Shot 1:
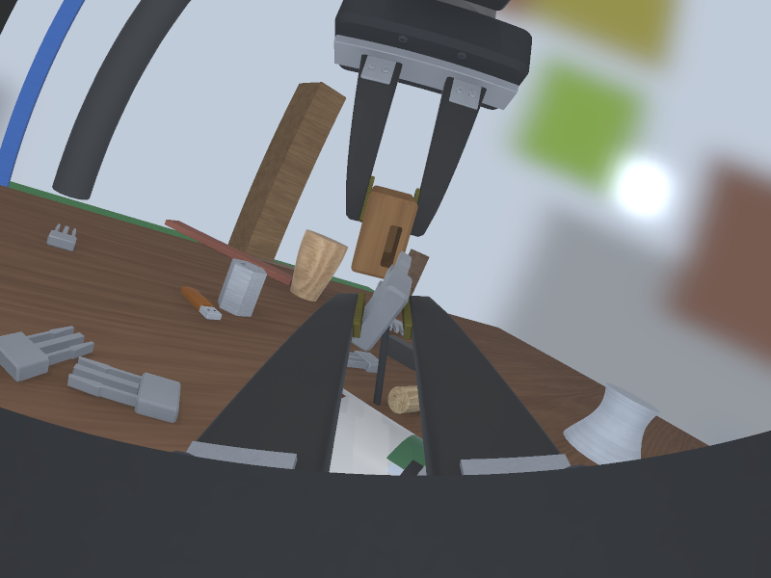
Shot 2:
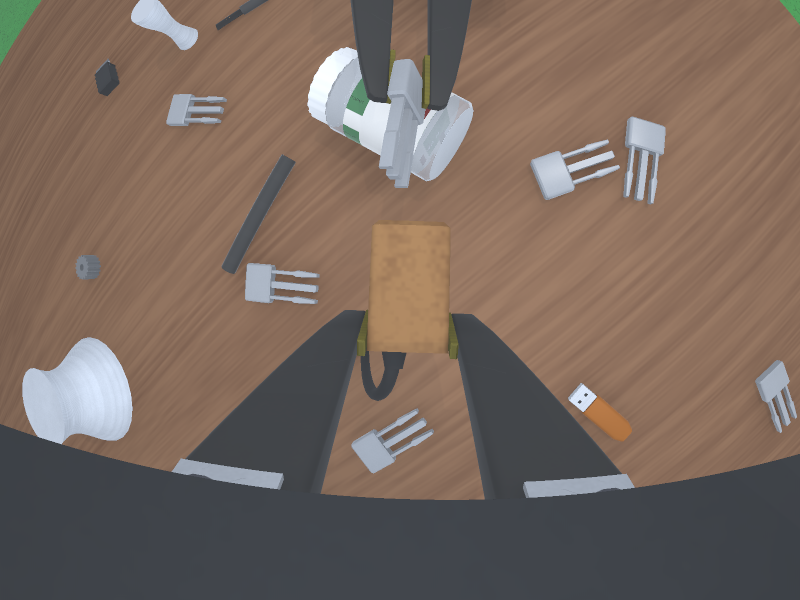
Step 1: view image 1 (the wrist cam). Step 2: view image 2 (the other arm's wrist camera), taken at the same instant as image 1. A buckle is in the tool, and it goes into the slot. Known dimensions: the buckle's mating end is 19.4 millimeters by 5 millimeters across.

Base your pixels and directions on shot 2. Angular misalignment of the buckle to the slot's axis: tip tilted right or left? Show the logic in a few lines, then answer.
Tip at (393, 177)
30 mm back along its center line: (405, 110)
If it were straight, that would be at (396, 106)
The difference has a component of 9.0 px right
At about 2.62 px/mm, that's 9.0 / 2.62 = 3.4 mm
Its back end leans asin(3.4 / 30) = 7° that way, so its tip points left
Answer: Left

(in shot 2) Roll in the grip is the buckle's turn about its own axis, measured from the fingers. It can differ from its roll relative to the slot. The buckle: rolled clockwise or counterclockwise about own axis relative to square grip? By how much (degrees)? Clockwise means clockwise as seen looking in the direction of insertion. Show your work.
Across its tip, its midline runs from (387, 177) to (400, 177)
Square in the fingers, that would run from (387, 176) to (400, 179)
So it's rolled about 32° clockwise
Answer: Clockwise, 32 deg

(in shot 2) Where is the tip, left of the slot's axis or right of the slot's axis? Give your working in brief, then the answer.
Tip at (393, 177), slot at (398, 237)
Gap along the axis ≈ 23.2 mm
Pushed straight in, it lands at (391, 240)
Its miss has a component of 6.7 px left
Scale that way ≈ 2.94 px/mm
Offset = 6.7 / 2.94 = 2.3 mm
Answer: Left

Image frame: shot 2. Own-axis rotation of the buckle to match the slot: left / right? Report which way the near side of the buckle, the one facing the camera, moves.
Right

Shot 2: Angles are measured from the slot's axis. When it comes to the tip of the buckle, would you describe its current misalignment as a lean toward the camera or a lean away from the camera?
Toward

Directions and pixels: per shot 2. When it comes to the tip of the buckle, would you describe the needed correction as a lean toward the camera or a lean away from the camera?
Away

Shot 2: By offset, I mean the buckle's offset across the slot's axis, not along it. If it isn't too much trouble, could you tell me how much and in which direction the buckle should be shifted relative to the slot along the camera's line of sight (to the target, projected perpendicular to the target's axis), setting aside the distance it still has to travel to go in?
4.0 mm toward the camera

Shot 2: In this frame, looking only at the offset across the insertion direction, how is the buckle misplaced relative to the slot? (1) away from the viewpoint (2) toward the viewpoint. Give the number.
1
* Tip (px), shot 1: (394, 270)
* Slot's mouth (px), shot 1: (391, 247)
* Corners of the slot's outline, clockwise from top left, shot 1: (390, 224), (402, 227), (391, 268), (379, 265)
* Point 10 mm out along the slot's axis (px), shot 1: (391, 252)
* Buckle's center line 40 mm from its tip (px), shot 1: (380, 310)
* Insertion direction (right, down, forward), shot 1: [0.01, -0.33, 0.94]
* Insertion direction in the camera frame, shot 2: [-0.03, 0.99, -0.10]
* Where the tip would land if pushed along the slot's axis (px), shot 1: (393, 256)

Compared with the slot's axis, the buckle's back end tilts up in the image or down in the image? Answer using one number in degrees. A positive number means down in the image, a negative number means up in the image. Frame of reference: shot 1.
2

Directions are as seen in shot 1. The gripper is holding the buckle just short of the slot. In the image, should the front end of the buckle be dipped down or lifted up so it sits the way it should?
down

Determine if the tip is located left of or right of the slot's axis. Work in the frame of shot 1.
Right

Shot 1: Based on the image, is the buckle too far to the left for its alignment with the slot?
No
